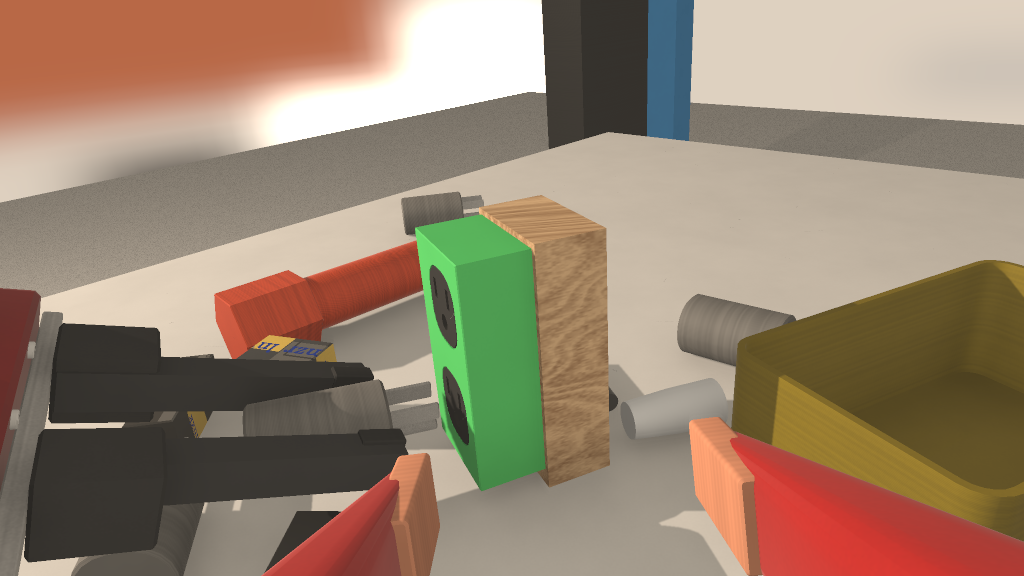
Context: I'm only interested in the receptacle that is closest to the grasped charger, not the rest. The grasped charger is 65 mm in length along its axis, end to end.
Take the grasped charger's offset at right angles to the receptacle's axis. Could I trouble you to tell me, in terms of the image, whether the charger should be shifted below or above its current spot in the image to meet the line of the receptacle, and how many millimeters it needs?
Below, 0.6 mm
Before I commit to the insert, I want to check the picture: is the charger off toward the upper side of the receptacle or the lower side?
It's off toward the upper side in the picture.
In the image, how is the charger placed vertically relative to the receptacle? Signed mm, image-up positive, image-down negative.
+0.6 mm
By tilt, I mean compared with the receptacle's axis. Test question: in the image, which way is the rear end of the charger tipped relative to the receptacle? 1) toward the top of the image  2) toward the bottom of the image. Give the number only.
1
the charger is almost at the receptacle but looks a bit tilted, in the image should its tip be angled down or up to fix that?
its tip should be angled up.
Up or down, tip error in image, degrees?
Down 5°
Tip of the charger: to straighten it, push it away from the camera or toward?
Away
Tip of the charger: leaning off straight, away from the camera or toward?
Toward
